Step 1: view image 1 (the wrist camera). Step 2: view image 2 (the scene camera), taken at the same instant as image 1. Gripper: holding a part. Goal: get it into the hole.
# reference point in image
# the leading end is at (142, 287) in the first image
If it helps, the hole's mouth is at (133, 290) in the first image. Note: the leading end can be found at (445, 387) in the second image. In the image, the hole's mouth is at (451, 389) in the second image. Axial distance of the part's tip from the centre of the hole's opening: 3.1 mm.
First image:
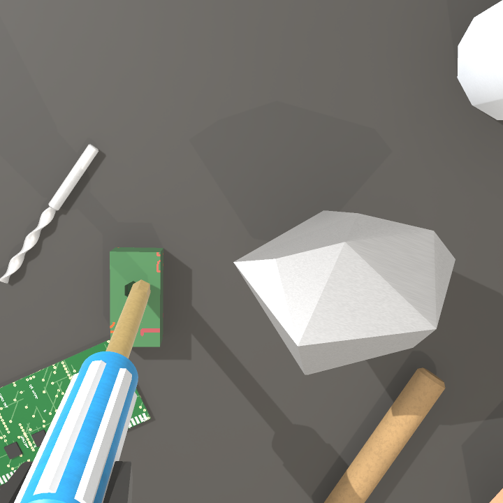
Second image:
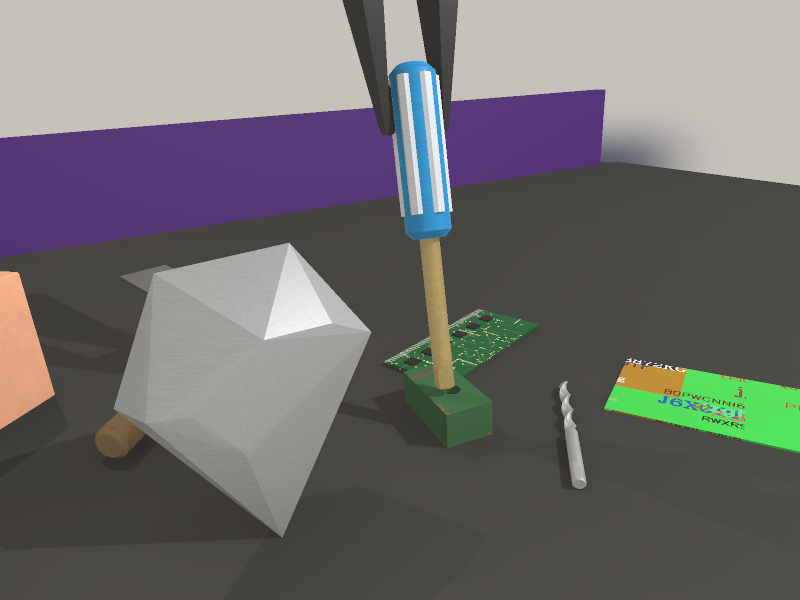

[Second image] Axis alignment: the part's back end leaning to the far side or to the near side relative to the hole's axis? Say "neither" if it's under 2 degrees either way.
Far side
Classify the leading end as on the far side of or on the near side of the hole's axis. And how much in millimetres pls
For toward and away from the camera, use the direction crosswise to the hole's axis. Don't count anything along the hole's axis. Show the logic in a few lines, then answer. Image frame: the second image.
The second image: leading end at (445, 387), hole at (451, 389)
The first image: leading end at (142, 287), hole at (133, 290)
Let g be the gap along the axis, d the offset away from the second image's camera, and s the offset to the right in the second image
s ≈ -2.8 mm
In the second image it looks 0.9 mm out along the axis: 0.87 g + 0.5 d = 0.9
In the first image it looks -3.1 mm out along the axis: 0.23 g + 0.97 d + 0.11 s = -3.1
Solving: g = 3.1 mm, d = -3.6 mm
Final answer: Near side, 3.6 mm
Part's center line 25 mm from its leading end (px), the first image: (131, 315)
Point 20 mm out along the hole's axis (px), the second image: (450, 348)
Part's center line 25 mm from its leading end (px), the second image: (439, 330)
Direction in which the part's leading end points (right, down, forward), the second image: [0.11, 0.99, 0.10]
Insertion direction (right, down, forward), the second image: [0.05, 0.93, 0.36]
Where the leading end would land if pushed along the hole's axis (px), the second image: (445, 393)
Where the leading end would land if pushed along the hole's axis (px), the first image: (142, 286)
